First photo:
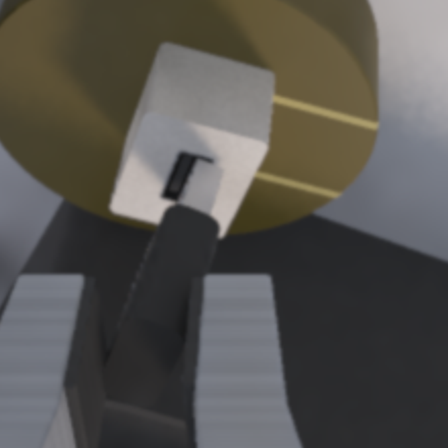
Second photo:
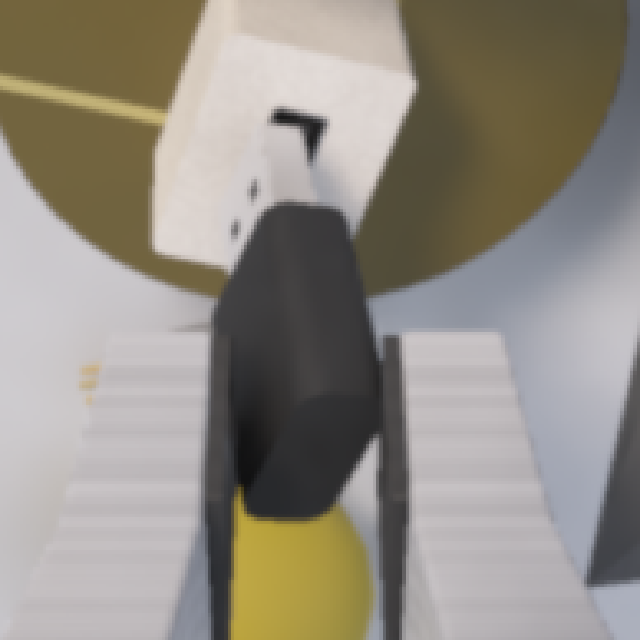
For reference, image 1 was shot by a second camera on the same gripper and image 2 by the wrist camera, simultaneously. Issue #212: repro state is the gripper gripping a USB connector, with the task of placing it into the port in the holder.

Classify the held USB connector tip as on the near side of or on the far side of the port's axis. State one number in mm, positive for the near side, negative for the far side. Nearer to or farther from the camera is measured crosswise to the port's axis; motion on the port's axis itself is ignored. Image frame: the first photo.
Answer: -0.4

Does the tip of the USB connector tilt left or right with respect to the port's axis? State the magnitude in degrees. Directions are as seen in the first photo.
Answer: Right, 7 degrees

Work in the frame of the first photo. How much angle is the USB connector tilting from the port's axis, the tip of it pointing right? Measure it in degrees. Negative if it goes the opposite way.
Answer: 7

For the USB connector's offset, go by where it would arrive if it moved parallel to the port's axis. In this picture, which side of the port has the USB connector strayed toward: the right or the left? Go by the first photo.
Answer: It has strayed toward the right.

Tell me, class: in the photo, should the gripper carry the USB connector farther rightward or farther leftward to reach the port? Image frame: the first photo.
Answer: It should carry it farther leftward.

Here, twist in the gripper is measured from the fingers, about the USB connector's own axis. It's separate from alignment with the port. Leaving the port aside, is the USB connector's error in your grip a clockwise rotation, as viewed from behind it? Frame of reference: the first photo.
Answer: Yes

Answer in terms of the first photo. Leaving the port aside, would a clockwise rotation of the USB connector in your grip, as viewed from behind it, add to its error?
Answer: Yes

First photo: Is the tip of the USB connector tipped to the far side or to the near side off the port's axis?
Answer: Far side

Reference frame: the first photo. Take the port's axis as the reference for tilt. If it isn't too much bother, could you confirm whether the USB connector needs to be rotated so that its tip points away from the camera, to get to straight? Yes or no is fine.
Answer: No
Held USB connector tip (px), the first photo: (199, 189)
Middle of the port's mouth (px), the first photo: (185, 178)
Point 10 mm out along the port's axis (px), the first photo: (175, 234)
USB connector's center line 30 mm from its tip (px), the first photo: (144, 351)
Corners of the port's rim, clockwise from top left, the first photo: (179, 150), (213, 159), (191, 205), (159, 197)
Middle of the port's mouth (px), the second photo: (281, 166)
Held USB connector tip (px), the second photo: (258, 167)
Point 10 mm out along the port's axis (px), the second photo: (288, 233)
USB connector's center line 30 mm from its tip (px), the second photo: (310, 439)
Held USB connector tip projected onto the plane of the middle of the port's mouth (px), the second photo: (257, 160)
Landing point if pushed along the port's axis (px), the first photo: (200, 182)

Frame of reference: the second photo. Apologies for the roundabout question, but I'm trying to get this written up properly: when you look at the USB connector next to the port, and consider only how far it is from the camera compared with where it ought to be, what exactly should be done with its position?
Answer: Move it farther from the camera

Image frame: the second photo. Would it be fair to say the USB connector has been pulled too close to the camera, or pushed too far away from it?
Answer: pulled

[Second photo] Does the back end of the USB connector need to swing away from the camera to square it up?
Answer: No

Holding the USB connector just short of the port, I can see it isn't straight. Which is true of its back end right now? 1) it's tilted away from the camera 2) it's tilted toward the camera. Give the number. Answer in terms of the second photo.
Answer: 1
